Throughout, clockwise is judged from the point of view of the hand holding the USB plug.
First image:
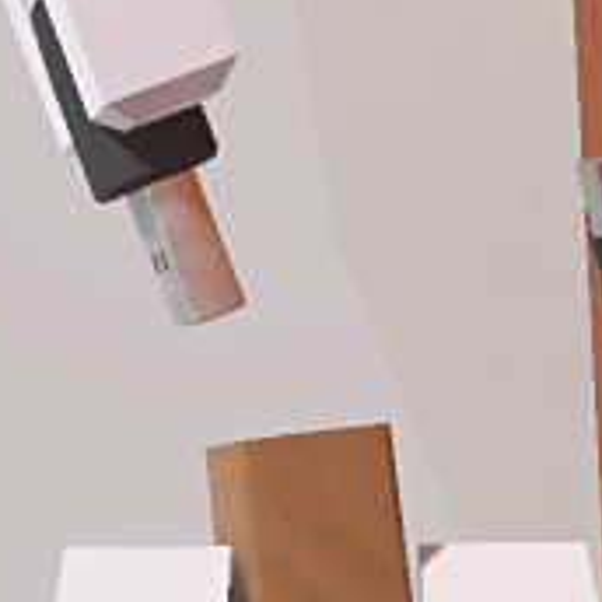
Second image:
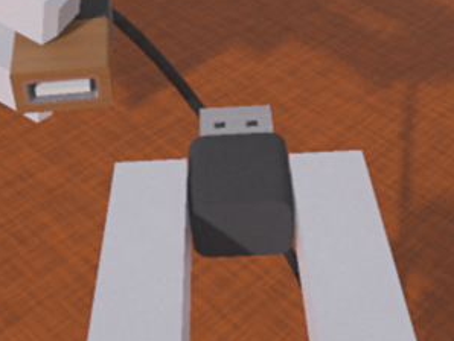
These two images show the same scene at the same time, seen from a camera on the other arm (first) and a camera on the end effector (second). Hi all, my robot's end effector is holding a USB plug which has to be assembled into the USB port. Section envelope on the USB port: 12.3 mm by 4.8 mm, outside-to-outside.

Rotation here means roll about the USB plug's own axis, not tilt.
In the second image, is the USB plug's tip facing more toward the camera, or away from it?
away
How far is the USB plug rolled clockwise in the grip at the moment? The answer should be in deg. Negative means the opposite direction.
0
